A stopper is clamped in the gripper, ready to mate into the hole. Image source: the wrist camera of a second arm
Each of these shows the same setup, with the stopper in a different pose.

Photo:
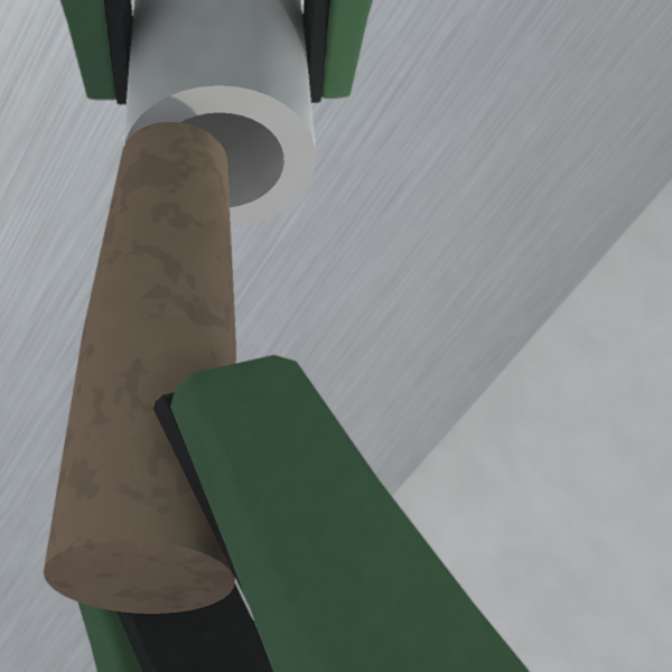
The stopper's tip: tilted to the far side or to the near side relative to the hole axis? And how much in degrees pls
1° to the near side

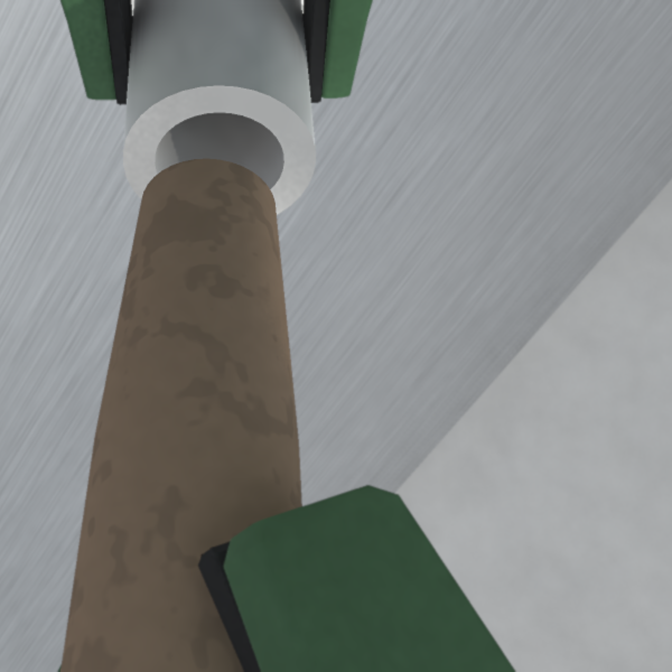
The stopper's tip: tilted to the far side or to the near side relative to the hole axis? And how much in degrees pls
1° to the far side

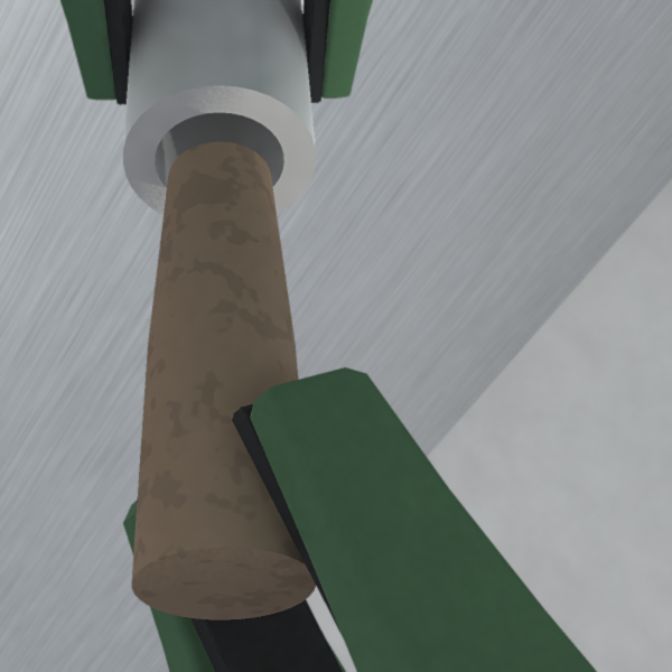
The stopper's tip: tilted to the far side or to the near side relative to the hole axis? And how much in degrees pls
0°

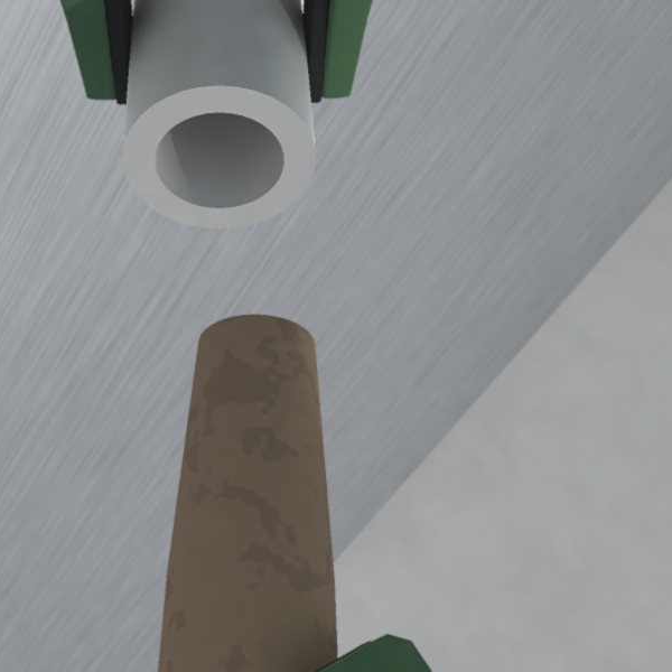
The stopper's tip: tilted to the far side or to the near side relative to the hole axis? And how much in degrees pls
4° to the near side

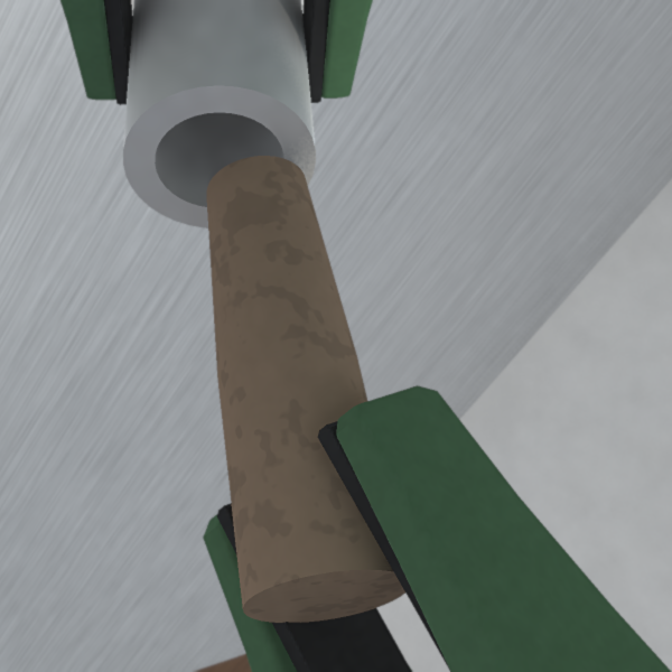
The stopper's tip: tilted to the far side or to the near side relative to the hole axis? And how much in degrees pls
6° to the near side

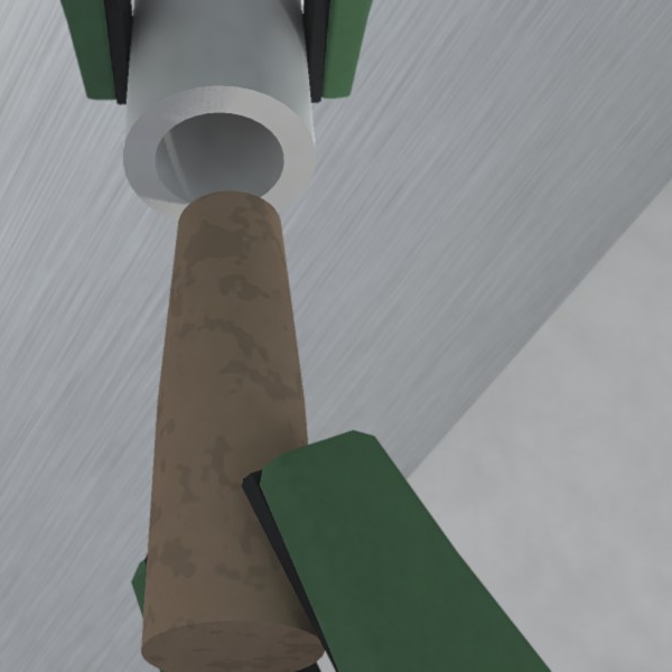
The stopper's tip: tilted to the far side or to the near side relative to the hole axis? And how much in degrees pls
1° to the near side

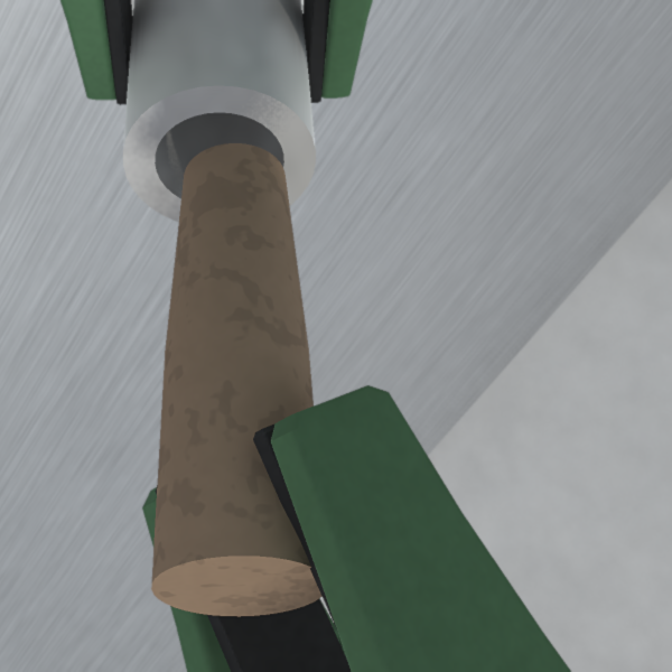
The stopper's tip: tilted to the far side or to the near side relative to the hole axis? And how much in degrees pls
3° to the near side
